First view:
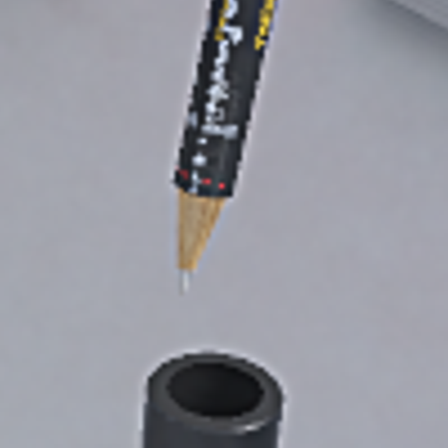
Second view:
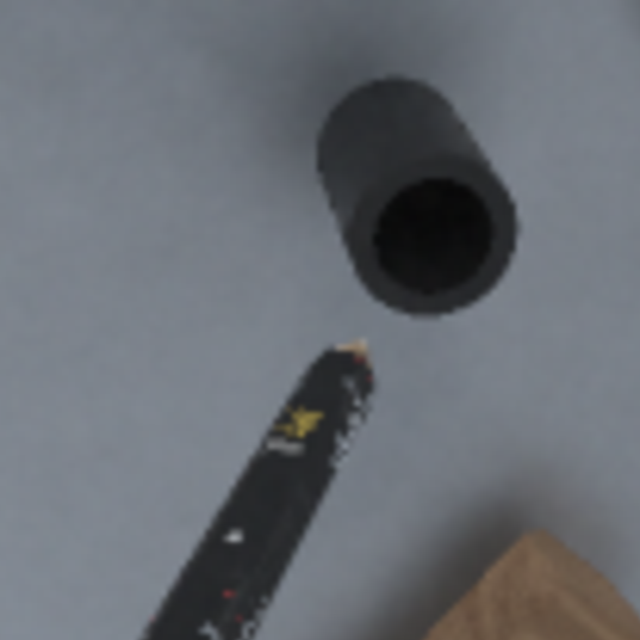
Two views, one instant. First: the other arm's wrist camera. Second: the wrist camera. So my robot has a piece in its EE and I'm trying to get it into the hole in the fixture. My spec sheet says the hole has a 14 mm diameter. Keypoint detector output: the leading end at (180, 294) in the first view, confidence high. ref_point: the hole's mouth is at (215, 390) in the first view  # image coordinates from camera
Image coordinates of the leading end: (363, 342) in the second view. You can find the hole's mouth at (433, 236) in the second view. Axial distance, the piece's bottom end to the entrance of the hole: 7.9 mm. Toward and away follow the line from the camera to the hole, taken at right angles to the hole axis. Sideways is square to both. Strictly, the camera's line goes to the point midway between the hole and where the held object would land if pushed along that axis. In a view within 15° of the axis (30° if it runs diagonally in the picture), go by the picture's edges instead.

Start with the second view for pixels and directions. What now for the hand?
Tilt the piece's tail end 14 degrees right and 7 degrees away from the camera, pivoting on its leading end. Move the piece 12.2 mm right and 5.8 mm towards the camera. Then guide it straight in.
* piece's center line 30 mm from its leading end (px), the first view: (224, 91)
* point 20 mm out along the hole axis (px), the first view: (227, 270)
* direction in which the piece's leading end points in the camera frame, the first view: [-0.21, 0.87, 0.46]
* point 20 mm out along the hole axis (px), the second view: (458, 285)
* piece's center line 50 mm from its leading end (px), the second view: (281, 487)
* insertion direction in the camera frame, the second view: [0.01, -0.47, 0.88]
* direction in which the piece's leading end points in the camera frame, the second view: [0.28, -0.44, 0.85]
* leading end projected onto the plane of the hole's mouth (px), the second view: (356, 322)
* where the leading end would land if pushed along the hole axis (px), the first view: (176, 340)
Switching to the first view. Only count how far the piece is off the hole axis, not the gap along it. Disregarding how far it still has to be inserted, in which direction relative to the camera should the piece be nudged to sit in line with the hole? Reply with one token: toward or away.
toward
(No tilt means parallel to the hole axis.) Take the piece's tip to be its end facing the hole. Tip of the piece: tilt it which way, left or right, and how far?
7° to the right
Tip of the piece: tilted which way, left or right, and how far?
7° to the left
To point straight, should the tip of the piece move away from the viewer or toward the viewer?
away
